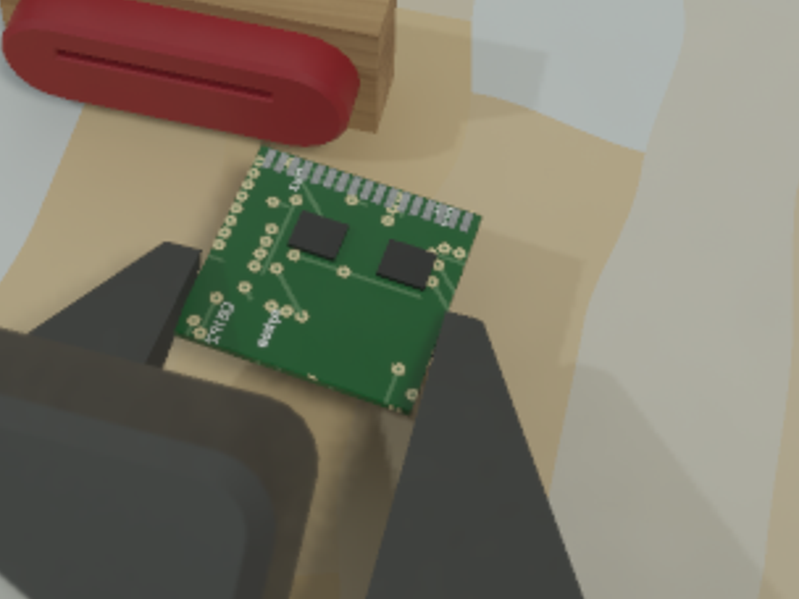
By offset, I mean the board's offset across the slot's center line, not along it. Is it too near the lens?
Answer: Yes

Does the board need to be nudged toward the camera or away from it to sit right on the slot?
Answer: Away from it

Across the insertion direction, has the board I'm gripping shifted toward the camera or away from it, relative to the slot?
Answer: It has shifted toward the camera.

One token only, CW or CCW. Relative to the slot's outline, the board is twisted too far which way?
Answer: CW

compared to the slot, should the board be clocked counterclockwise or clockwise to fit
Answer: counterclockwise

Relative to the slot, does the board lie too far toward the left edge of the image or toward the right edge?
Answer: It lies too far toward the right edge.

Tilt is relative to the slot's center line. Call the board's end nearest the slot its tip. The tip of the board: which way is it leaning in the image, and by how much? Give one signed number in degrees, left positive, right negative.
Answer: -5°

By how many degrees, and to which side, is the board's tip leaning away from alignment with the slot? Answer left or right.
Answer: 5 degrees, right
